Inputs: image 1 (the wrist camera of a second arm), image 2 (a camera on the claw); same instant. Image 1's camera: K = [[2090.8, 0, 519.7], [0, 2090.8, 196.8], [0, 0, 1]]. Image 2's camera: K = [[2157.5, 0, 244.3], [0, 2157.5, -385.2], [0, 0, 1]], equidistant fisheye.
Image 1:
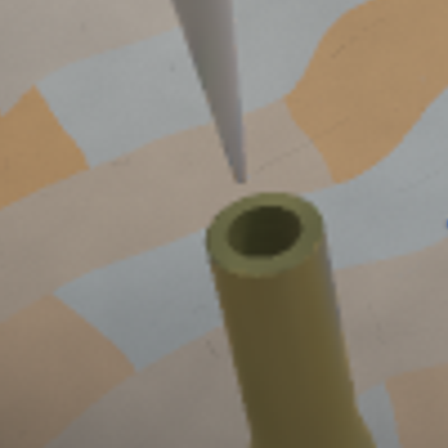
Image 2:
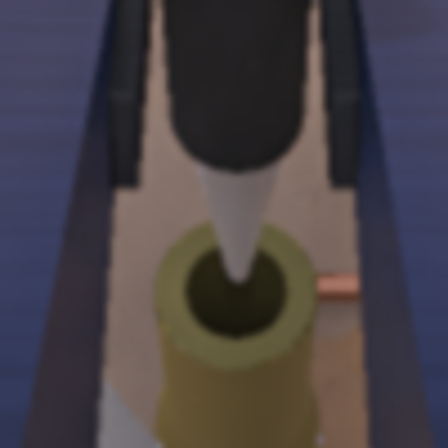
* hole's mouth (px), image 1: (264, 231)
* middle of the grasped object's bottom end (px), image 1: (241, 179)
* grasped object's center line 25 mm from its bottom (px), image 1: (210, 38)
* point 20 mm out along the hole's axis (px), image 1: (241, 125)
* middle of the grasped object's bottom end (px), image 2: (238, 272)
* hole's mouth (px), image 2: (236, 290)
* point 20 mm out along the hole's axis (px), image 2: (235, 224)
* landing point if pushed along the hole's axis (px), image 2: (238, 305)
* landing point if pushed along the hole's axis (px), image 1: (252, 233)
